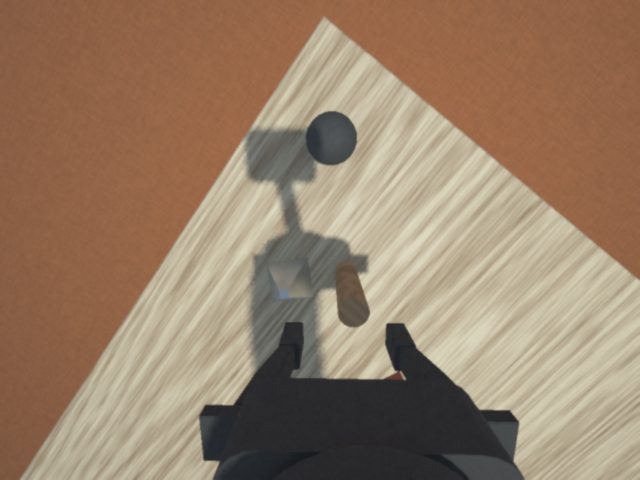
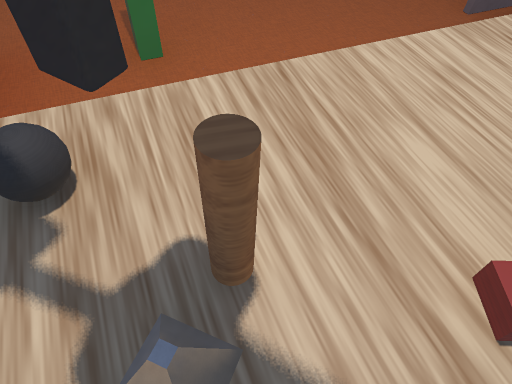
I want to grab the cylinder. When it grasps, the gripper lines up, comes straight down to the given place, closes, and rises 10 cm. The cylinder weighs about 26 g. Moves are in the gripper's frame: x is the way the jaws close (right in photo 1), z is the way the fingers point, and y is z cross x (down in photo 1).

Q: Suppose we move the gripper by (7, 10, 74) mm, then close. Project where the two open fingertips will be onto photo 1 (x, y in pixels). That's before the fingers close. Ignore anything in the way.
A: (319, 298) and (375, 298)

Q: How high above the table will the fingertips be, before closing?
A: 67 mm

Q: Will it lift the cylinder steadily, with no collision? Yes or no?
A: Yes

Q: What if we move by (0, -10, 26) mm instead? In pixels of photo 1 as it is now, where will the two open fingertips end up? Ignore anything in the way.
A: (307, 299) and (378, 300)

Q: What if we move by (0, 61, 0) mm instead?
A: (305, 423) and (381, 425)

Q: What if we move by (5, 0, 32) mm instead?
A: (315, 309) and (384, 310)

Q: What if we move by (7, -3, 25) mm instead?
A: (317, 310) and (388, 311)

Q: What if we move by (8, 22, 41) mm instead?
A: (319, 332) and (383, 333)

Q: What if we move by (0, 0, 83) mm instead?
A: (311, 284) and (365, 284)

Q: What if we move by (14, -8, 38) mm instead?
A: (328, 295) and (395, 295)

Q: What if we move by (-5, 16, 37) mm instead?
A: (301, 327) and (367, 328)
